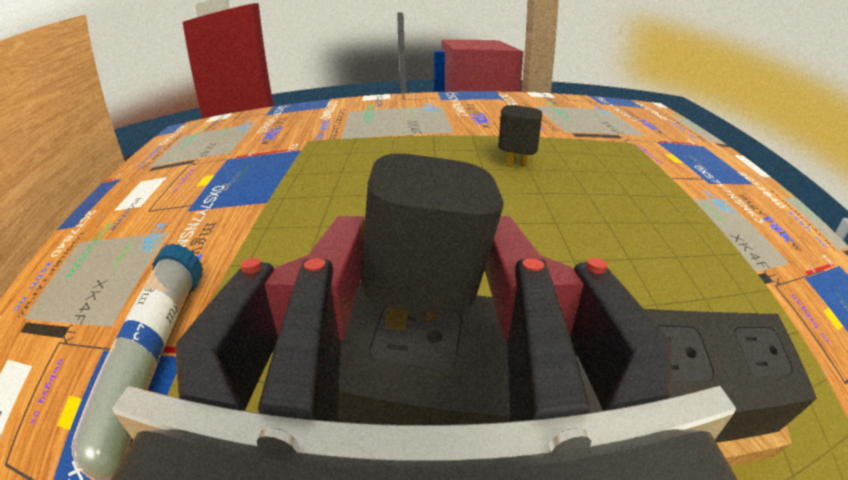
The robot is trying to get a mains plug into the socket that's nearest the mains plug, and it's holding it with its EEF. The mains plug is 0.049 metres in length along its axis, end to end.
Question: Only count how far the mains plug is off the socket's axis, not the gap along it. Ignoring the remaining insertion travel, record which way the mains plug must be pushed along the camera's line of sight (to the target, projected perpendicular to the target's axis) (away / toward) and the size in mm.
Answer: Toward, 4.3 mm

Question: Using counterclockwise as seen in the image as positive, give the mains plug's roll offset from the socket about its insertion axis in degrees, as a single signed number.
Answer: 10

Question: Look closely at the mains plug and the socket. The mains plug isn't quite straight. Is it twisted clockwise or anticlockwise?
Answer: anticlockwise

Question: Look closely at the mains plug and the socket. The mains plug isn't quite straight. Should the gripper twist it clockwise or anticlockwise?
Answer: clockwise

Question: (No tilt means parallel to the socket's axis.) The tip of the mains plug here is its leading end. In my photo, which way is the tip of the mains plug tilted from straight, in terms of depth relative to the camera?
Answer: Toward the camera

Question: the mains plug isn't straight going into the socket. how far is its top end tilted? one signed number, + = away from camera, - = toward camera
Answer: +4°

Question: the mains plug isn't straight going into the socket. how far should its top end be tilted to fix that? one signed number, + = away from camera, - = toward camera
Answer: -4°

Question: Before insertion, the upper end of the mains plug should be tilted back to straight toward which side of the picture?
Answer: Left

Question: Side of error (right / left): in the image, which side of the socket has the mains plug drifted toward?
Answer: Left

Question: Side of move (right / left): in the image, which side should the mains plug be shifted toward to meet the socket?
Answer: Right

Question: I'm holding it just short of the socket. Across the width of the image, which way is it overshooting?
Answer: To the left.
